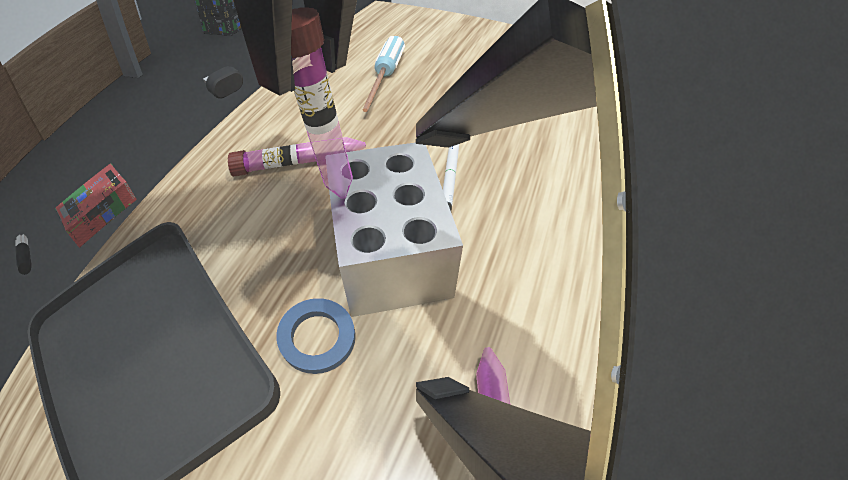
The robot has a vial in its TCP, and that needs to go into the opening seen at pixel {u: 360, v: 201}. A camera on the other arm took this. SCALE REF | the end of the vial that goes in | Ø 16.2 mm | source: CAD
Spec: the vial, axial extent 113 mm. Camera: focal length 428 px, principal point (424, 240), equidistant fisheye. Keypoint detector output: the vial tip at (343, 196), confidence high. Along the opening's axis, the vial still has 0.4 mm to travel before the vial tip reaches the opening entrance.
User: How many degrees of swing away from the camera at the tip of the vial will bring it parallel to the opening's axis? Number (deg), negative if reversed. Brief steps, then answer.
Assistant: If it were straight, the vial would be seen about 45° from end-on
It's seen about 41° from end-on
Its top leans 45 - 41 = 4° closer to the camera, so its tip points farther from the camera
Answer: -4
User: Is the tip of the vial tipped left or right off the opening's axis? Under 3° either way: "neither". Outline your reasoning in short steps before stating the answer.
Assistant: Tip at (343, 196)
50 mm back along its center line: (324, 131)
If it were straight, that would be at (332, 125)
The difference has a component of 8.9 px left
At about 2.03 px/mm, that's 8.9 / 2.03 = 4.4 mm
Its top leans asin(4.4 / 50) = 5° that way, so its tip points right
Answer: right
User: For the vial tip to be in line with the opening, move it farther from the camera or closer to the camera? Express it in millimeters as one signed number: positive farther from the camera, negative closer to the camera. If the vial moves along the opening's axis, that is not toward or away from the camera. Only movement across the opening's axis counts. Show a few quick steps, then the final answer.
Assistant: Tip at (343, 196), opening at (360, 201)
Gap along the axis ≈ 0.4 mm
Pushed straight in, it lands at (343, 196)
Its miss has a component of 7.3 px farther from the camera
Scale that way ≈ 1.25 px/mm
Offset = 7.3 / 1.25 = 5.8 mm
Answer: -5.8
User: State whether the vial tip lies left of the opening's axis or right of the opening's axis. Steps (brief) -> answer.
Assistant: Tip at (343, 196), opening at (360, 201)
Gap along the axis ≈ 0.4 mm
Pushed straight in, it lands at (343, 196)
Its miss has a component of 16.9 px left
Scale that way ≈ 1.75 px/mm
Offset = 16.9 / 1.75 = 9.7 mm
Answer: left
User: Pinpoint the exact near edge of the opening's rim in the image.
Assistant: (362, 211)
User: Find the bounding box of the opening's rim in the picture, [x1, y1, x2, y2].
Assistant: [346, 190, 375, 212]
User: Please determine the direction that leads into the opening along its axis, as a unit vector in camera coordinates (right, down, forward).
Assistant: [-0.03, 0.62, 0.78]
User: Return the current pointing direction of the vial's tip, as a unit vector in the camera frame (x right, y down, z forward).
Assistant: [0.04, 0.55, 0.84]
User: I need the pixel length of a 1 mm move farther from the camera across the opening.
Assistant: 1.3
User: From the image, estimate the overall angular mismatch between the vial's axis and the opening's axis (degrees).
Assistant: 6°
